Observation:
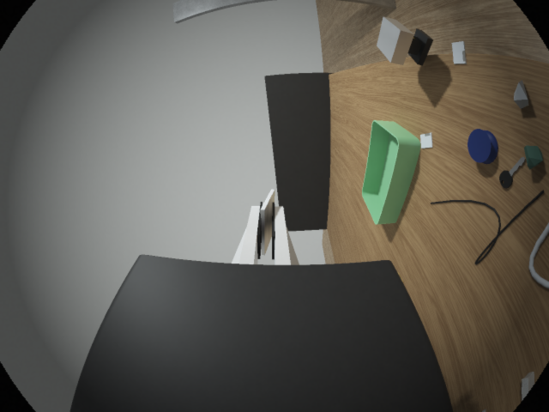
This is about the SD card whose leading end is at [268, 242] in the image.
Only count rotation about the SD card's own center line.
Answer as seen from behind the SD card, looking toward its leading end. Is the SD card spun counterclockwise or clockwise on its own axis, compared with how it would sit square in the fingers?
clockwise
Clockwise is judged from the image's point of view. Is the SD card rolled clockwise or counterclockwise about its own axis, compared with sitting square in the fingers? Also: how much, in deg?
clockwise, 13°
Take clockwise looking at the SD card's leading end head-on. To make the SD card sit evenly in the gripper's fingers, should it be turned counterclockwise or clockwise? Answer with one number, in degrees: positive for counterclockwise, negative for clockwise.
-13
